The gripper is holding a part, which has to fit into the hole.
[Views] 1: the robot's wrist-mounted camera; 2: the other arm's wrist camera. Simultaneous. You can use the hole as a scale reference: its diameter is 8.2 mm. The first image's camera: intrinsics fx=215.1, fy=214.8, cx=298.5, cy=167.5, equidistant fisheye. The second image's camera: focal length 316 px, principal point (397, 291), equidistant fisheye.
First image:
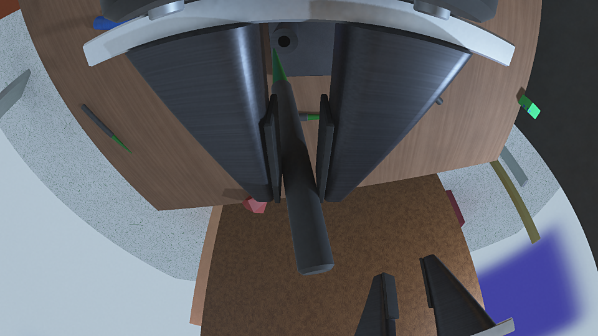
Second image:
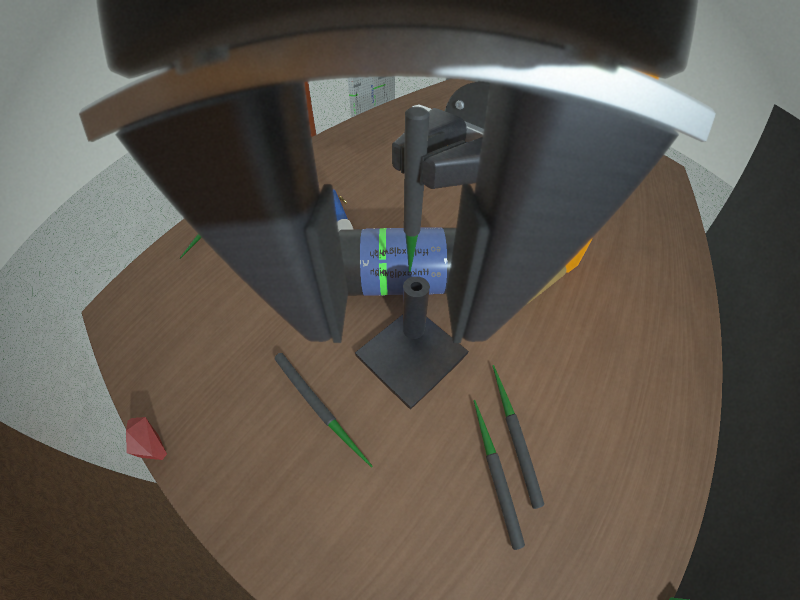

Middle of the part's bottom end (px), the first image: (273, 49)
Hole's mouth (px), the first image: (284, 41)
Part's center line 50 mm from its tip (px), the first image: (282, 94)
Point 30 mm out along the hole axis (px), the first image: (280, 53)
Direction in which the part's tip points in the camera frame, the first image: [-0.16, -0.81, 0.57]
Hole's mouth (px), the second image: (416, 286)
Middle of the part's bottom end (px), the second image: (409, 270)
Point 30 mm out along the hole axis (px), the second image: (418, 256)
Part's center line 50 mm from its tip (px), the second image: (412, 224)
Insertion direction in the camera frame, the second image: [0.01, 0.61, 0.79]
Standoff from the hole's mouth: 13.5 mm
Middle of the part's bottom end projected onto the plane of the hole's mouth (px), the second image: (409, 283)
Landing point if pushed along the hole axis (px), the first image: (276, 44)
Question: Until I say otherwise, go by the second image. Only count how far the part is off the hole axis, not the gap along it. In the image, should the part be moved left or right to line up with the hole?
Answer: Right
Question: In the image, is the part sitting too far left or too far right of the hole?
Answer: Left
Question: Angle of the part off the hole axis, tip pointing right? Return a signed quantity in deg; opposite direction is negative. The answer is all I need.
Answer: -1
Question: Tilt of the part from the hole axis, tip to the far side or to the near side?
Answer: Far side
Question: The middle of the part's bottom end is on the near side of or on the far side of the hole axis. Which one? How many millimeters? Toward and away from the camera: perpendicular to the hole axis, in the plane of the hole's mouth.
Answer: Far side, 2.5 mm
